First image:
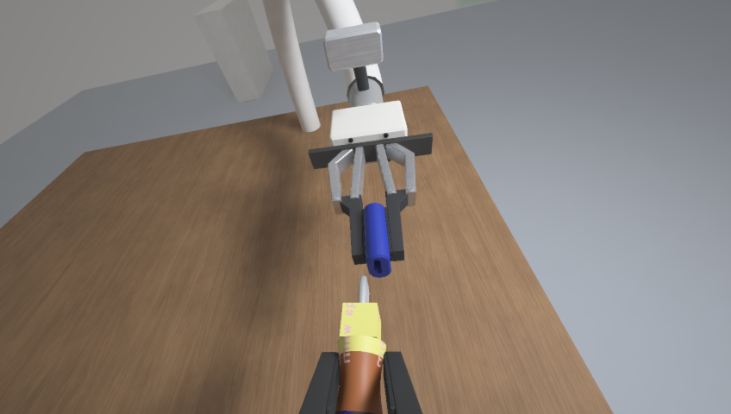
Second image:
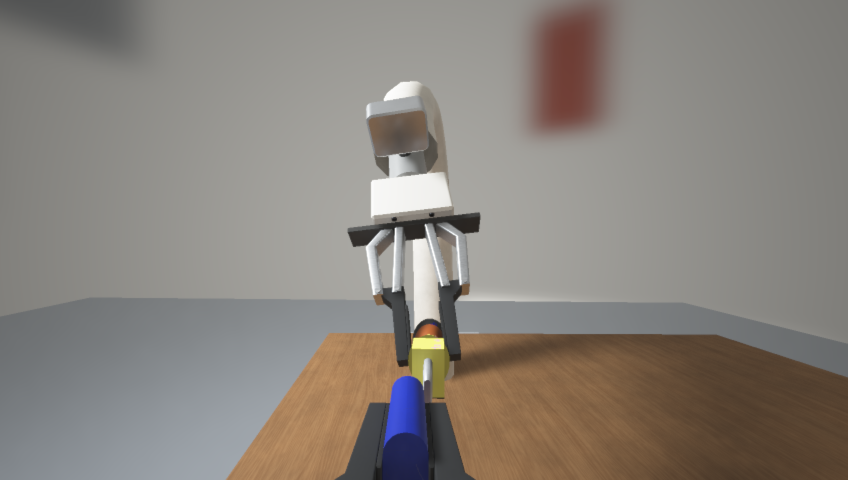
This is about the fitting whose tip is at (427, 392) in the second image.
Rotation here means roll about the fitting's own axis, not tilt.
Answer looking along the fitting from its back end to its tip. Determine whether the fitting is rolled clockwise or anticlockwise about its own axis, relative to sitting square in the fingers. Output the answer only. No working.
Anticlockwise

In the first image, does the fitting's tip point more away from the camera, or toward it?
Away
